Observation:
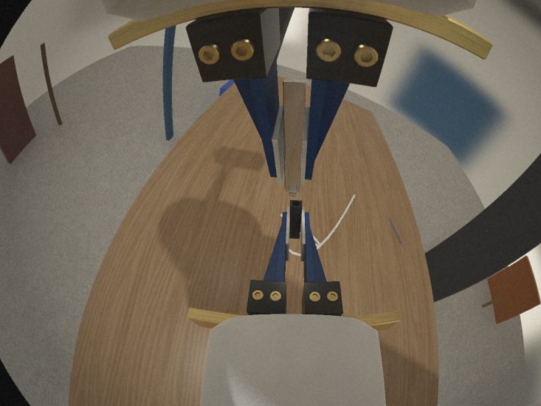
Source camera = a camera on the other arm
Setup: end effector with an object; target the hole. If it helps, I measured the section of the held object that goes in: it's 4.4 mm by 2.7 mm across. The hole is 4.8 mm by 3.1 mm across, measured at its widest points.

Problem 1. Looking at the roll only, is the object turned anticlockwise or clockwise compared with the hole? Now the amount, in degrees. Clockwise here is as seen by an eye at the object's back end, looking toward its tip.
Hard to tell from this view: probably between 17° clockwise and 25° anticlockwise. A closer look or another angle would help.

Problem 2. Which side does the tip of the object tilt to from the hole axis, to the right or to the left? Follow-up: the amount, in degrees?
0°

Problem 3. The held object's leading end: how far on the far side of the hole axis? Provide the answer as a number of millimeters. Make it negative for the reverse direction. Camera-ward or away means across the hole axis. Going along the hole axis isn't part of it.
-5.0

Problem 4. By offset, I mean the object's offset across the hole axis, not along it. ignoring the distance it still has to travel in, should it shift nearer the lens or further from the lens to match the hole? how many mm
further from the lens, 5.0 mm

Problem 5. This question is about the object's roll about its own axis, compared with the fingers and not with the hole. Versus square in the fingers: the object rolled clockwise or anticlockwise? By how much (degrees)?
Hard to tell from this view: somewhere between 22° clockwise and 20° anticlockwise. A closer look or another angle would help.

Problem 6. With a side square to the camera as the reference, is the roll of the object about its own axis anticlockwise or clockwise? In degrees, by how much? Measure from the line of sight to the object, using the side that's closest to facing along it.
Can't tell exactly from this view: somewhere between 11° clockwise and 31° anticlockwise. I'd look again from closer, or from another side.

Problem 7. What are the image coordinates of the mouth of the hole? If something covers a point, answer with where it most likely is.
[296, 203]

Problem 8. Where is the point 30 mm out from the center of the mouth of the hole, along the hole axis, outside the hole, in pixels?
[297, 165]

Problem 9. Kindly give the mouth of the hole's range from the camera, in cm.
12.7 cm

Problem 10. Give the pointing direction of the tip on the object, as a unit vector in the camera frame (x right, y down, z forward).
[-0.01, 0.64, 0.77]

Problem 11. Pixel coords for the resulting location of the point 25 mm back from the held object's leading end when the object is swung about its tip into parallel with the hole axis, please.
[293, 159]

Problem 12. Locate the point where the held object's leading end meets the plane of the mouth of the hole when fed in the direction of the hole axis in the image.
[292, 209]
